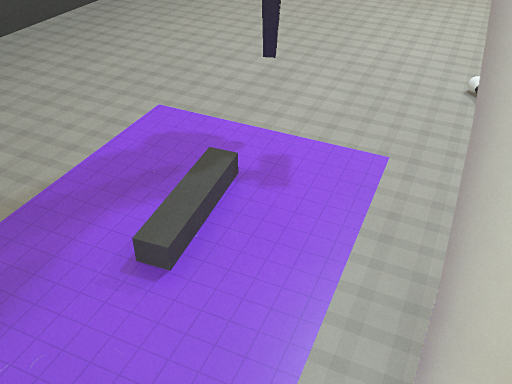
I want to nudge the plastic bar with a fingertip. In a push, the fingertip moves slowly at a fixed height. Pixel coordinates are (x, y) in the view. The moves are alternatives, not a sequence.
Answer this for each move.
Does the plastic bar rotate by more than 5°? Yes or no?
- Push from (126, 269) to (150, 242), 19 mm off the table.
No
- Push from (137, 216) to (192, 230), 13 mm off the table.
Yes
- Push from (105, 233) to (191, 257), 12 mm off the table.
Yes
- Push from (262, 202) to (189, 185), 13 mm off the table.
Yes
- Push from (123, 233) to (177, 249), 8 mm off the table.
Yes
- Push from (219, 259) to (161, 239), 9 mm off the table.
Yes
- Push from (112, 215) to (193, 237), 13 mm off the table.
Yes
